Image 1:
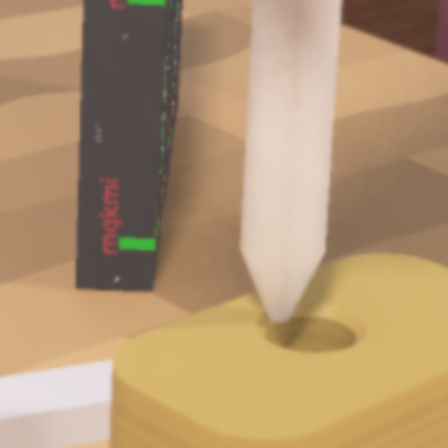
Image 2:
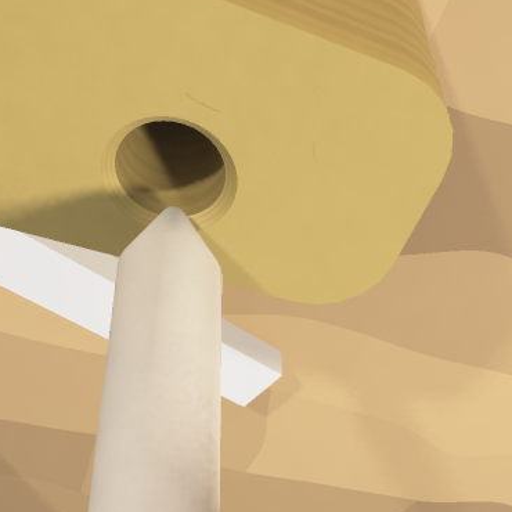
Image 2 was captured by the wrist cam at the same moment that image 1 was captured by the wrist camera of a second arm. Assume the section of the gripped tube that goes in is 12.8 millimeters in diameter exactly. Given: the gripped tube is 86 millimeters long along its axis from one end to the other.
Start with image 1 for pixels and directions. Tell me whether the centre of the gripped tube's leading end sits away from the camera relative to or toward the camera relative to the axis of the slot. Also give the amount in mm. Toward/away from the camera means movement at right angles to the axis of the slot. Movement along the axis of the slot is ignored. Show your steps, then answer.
Image 1: tip at [278, 317], slot at [311, 327]
Image 2: tip at [173, 217], slot at [170, 178]
Let g be the gap along the axis, d the offset away from image 1's camera, and s the offset to the right in image 1
s ≈ -5.1 mm
In image 1 it looks 1.2 mm out along the axis: 0.9 g + 0.44 d = 1.2
In image 2 it looks 0.8 mm across the axis (right is positive): -0.83 d - 0.56 s = 0.8
Solving: g = 0.1 mm, d = 2.5 mm
So: away, 2.5 mm

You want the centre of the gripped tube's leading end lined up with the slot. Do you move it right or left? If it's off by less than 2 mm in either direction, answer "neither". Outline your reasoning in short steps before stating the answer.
Tip at [278, 317], slot at [311, 327]
Gap along the axis ≈ 0.1 mm
Pushed straight in, it lands at [278, 318]
Its miss has a component of 33.5 px left
Scale that way ≈ 6.59 px/mm
Offset = 33.5 / 6.59 = 5.1 mm
So: right

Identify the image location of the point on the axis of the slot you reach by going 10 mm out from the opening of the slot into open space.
[315, 266]

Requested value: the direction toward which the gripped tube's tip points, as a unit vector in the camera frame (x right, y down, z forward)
[-0.08, 0.95, 0.30]

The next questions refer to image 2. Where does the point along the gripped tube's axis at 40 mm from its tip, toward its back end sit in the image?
[158, 461]

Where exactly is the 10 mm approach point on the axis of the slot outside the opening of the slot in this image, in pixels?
[166, 229]

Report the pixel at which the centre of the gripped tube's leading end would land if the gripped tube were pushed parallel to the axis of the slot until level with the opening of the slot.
[173, 216]
